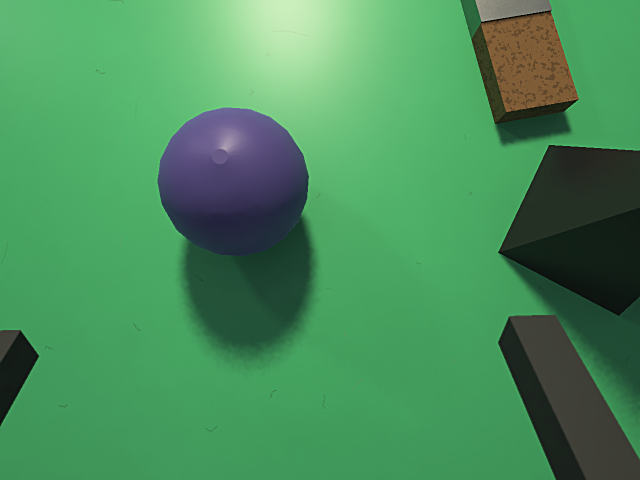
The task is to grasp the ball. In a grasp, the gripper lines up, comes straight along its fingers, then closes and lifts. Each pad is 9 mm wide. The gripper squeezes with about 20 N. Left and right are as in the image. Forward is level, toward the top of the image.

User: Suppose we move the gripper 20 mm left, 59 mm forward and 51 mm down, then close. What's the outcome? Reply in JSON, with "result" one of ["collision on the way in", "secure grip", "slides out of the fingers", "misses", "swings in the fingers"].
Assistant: {"result": "secure grip"}
